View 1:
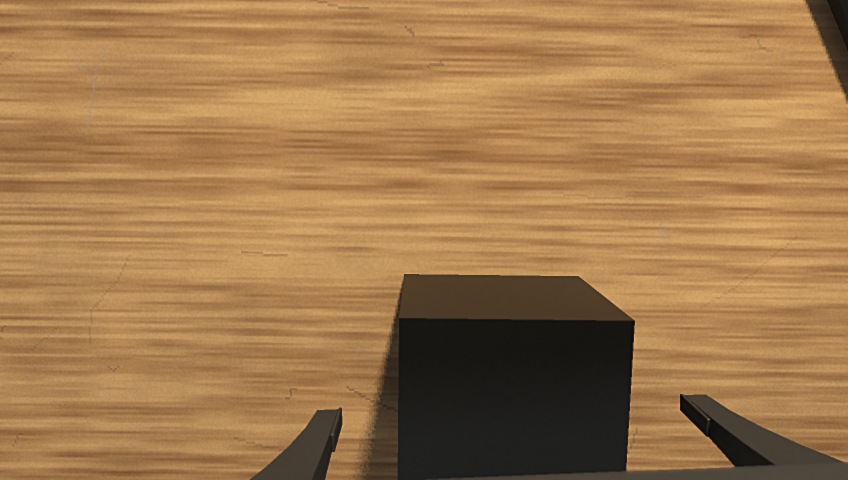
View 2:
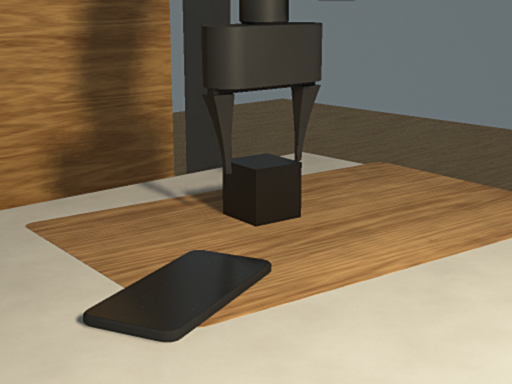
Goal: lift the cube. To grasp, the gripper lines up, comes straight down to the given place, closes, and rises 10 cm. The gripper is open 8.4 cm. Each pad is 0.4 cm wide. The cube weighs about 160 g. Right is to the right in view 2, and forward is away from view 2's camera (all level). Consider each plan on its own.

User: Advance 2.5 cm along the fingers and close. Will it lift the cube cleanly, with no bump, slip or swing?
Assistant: Yes

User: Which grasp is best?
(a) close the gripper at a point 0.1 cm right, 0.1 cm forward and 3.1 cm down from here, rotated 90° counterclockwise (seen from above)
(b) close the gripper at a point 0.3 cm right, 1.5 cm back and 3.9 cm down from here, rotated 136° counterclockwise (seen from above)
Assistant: (a)

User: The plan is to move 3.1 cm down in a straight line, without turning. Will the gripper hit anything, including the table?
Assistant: No.

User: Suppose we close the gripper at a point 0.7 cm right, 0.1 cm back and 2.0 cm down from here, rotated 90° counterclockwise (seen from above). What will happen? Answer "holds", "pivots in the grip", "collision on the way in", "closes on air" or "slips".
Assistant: holds

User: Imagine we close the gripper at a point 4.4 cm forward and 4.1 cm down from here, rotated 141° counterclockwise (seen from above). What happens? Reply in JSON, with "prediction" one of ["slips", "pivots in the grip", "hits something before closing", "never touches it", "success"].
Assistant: {"prediction": "slips"}

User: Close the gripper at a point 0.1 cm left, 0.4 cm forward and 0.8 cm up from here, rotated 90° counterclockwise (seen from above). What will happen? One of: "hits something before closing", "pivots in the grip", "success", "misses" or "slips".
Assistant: misses

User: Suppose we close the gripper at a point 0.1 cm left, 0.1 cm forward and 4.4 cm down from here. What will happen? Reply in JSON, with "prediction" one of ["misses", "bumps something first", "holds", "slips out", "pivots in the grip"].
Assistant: {"prediction": "holds"}

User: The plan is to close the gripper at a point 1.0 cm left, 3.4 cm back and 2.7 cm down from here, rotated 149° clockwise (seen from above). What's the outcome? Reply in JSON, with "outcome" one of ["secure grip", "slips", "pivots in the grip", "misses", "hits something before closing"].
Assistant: {"outcome": "hits something before closing"}

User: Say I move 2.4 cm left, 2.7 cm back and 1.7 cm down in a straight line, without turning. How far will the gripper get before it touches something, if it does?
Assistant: About 1.6 cm

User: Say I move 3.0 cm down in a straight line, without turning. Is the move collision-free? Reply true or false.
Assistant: true

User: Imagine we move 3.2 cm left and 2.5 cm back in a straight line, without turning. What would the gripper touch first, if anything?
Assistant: The cube

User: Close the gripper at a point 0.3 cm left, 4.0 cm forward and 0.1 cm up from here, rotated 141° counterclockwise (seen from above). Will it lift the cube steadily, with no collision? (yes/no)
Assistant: no

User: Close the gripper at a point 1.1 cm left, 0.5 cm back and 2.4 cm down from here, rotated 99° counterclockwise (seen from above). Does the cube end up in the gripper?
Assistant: Yes

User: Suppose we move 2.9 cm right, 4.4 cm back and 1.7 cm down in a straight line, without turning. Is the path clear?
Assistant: Yes
